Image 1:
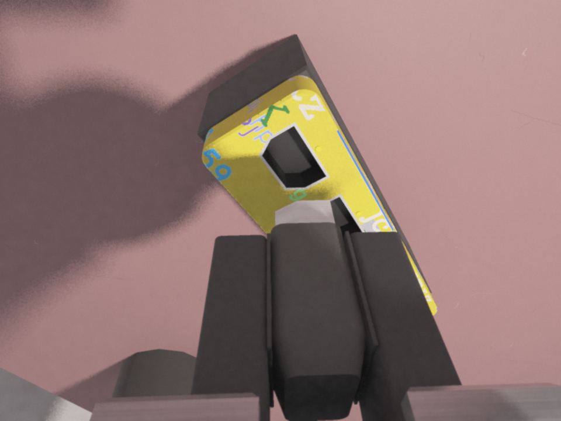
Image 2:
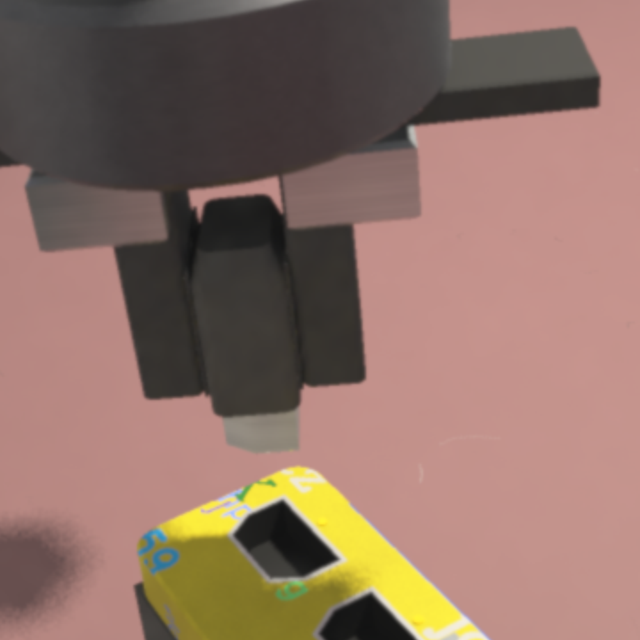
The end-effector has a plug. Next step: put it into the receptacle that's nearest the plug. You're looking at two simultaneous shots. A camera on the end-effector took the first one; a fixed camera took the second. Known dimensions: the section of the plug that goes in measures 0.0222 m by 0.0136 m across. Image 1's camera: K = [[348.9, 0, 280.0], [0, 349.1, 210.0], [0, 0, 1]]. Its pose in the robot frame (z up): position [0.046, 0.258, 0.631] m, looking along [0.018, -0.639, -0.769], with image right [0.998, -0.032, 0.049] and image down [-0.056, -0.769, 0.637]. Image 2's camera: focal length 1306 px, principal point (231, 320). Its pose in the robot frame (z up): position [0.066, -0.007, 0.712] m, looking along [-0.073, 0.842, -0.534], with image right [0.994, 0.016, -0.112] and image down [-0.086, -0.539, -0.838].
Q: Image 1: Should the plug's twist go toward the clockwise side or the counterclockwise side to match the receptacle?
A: counterclockwise

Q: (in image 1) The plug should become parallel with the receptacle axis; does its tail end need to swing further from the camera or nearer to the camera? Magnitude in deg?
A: 0°

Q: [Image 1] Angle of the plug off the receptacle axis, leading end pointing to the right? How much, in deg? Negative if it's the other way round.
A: +1

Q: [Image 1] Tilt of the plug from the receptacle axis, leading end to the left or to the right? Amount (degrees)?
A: Right, 1°

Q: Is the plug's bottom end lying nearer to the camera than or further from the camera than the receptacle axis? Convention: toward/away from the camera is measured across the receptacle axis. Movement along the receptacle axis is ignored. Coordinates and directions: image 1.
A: Further

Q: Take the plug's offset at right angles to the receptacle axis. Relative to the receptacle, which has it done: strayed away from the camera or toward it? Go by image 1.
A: away
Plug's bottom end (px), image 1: (300, 232)
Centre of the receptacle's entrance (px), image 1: (292, 162)
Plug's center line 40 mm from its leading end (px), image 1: (317, 384)
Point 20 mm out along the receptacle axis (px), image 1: (297, 198)
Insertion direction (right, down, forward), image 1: [-0.05, -0.64, 0.77]
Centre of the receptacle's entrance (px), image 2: (281, 542)
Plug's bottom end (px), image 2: (264, 417)
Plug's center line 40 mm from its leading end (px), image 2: (237, 235)
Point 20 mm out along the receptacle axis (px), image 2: (272, 466)
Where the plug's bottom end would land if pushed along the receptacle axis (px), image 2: (280, 546)
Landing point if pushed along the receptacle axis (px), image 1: (291, 165)
